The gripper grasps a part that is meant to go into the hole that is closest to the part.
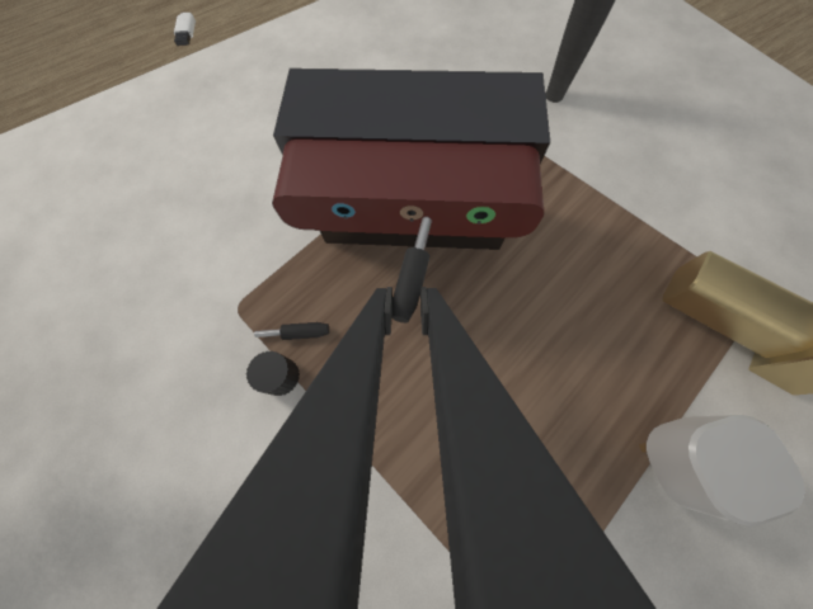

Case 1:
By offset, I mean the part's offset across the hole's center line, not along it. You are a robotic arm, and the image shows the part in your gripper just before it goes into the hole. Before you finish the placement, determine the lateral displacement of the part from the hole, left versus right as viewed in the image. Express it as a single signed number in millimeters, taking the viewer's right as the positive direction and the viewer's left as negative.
+7.1 mm

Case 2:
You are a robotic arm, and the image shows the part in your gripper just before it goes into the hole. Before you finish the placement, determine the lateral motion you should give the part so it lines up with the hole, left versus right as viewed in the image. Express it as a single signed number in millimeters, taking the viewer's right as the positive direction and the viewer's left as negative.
-7.1 mm

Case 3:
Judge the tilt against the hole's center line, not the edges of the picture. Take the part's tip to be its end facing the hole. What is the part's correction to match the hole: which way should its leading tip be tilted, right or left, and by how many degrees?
Left, 11 degrees

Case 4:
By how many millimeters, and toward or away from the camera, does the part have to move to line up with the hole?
3.6 mm away from the camera.

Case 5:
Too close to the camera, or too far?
Too close.

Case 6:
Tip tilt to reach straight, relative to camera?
2° toward the camera.

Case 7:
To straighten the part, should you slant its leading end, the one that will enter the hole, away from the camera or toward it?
toward
